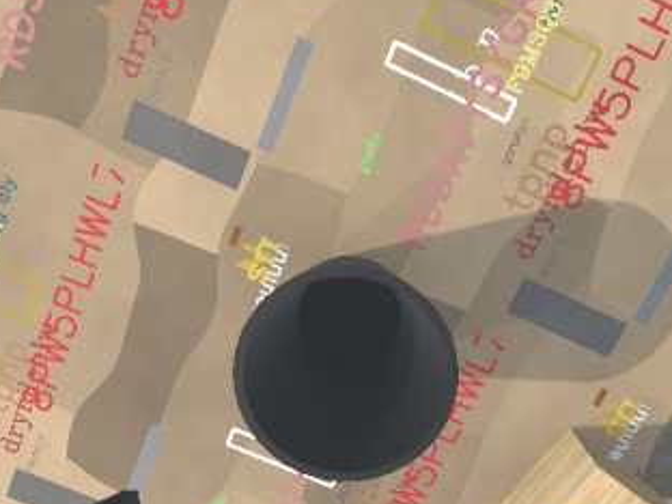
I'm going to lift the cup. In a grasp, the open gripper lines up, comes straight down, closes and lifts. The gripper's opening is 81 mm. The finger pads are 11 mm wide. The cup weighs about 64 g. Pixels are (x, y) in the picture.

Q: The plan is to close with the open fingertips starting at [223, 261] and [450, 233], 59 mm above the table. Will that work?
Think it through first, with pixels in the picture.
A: Way in: clear.
The fingers overlap it by 37 mm from their tips.
They meet a corner or a slope.
That's too steep for friction to hold.
Answer: No.
